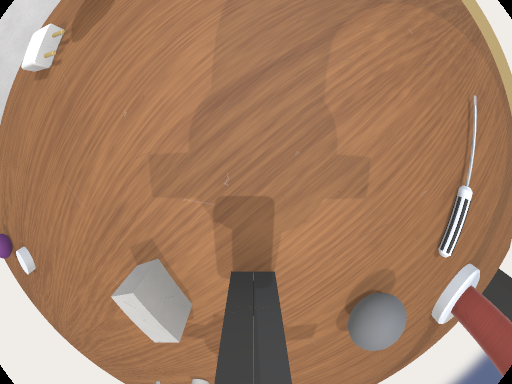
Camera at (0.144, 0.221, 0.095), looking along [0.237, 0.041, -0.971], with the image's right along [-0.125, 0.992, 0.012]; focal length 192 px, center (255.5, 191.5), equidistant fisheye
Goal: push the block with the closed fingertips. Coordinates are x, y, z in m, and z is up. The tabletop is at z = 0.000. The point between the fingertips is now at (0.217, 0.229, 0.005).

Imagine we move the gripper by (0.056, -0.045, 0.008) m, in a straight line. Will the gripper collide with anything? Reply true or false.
true

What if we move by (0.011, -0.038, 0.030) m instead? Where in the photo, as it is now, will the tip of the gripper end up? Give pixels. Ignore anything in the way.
(174, 317)

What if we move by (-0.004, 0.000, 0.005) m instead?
(253, 277)

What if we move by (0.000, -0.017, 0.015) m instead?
(219, 290)

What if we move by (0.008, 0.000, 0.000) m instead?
(250, 287)

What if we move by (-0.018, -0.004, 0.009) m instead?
(249, 260)

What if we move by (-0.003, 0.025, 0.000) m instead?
(295, 276)
